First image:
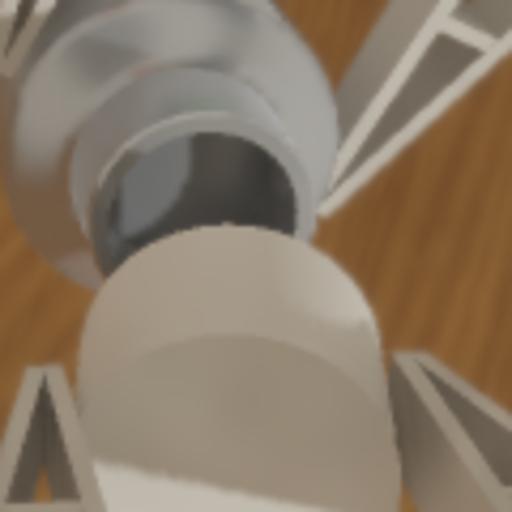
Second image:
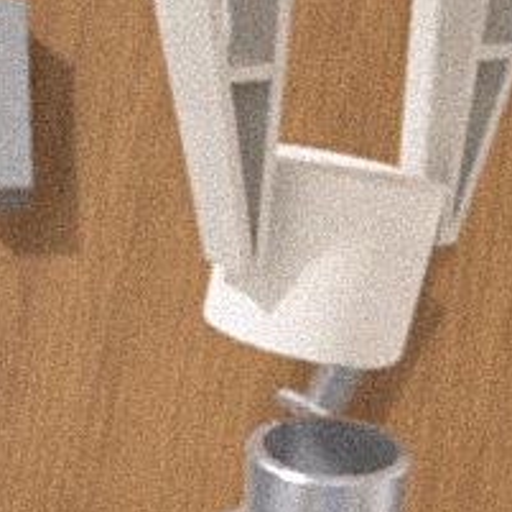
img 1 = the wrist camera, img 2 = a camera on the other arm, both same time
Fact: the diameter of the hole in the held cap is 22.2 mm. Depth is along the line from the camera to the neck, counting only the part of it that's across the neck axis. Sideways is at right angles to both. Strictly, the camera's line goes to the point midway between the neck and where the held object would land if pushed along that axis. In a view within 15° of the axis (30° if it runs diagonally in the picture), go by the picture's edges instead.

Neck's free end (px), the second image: (329, 446)
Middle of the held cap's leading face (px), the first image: (228, 358)
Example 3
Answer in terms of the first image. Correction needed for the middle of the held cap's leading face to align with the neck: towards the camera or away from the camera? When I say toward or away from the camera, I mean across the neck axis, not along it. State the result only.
Towards
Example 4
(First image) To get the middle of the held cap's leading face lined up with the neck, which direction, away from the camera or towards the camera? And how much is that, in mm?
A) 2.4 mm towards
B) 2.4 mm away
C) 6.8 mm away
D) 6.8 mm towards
D
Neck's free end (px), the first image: (202, 220)
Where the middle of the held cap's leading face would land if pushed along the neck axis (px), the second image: (293, 424)
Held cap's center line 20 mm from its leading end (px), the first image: (230, 474)
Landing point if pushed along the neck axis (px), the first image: (200, 295)
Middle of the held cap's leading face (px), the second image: (300, 334)
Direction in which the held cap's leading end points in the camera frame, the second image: [-0.18, 0.92, 0.35]
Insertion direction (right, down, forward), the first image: [0.00, -0.40, 0.92]
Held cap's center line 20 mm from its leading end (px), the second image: (341, 175)
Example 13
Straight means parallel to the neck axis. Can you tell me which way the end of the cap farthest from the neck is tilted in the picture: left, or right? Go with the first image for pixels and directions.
Left
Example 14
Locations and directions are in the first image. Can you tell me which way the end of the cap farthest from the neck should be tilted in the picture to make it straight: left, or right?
Right
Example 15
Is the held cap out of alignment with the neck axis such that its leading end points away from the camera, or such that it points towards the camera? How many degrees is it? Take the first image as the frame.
Away, 5°
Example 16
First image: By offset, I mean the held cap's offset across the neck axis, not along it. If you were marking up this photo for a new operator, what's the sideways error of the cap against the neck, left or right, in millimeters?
Left, 3.0 mm
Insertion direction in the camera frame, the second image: [0.00, 0.91, 0.42]
